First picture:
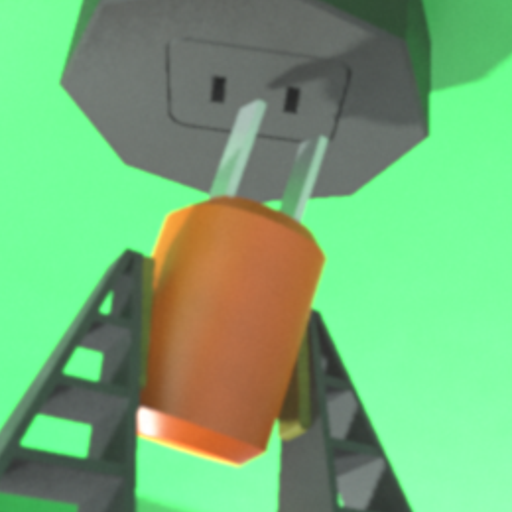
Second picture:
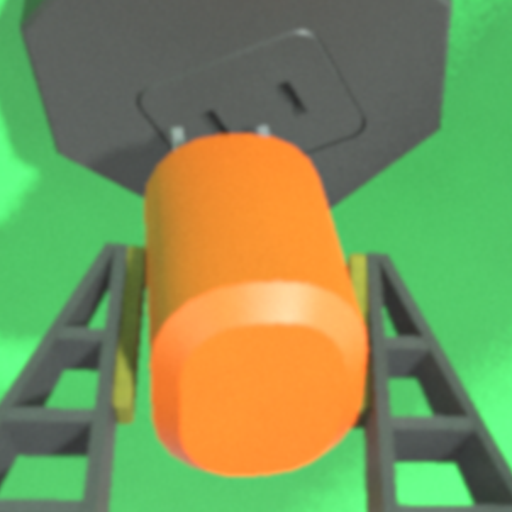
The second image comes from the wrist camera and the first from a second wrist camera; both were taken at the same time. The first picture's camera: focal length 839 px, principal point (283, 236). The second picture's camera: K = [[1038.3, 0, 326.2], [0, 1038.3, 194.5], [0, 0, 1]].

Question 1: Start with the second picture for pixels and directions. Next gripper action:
Tilt the grasped power adapter's tail end 5° left and 15° to the far side, pivoting on its leading end. Roll it 29° counterclockwise, as seen from its tail end. Shift the grasped power adapter 5 mm right and 2 mm to the near side. Then slide it straight in.
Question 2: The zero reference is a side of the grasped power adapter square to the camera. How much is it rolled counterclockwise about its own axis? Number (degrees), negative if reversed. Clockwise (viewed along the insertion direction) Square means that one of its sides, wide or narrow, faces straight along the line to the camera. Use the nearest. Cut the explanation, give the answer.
-9
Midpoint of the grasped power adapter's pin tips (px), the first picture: (285, 122)
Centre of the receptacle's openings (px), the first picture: (255, 95)
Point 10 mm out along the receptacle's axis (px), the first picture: (248, 143)
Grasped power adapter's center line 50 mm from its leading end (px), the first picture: (185, 410)
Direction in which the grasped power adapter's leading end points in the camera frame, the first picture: [0.30, -0.91, 0.29]
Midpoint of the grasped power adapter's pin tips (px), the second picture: (219, 144)
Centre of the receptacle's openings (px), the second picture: (253, 113)
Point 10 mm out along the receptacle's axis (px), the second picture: (255, 160)
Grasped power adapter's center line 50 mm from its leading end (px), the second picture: (257, 369)
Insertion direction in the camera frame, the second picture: [-0.07, -0.74, 0.67]
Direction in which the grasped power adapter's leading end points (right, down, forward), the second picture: [-0.17, -0.55, 0.82]
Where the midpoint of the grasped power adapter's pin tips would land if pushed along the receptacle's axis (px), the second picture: (219, 124)
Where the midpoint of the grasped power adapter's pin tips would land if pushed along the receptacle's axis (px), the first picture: (287, 101)
